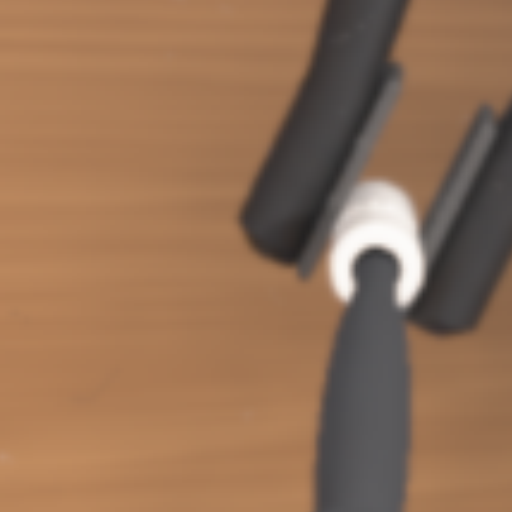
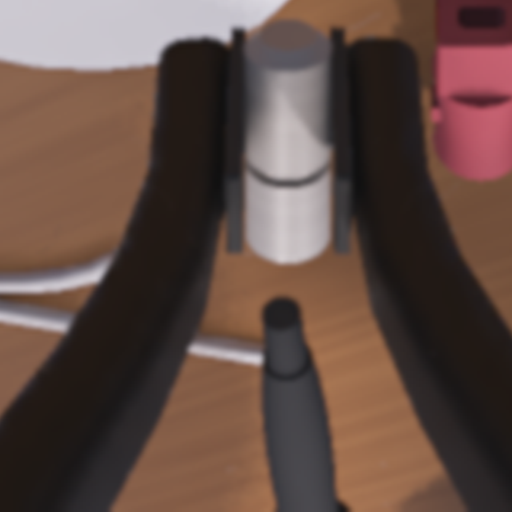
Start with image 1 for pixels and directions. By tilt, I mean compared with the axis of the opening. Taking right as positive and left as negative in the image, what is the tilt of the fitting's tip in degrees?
2.6°
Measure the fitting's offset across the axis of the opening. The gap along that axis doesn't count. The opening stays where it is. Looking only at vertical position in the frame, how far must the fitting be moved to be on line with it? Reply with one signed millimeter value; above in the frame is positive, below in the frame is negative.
-1.4 mm
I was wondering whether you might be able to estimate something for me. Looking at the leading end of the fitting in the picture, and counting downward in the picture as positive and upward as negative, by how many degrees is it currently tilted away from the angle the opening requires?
-16.0°
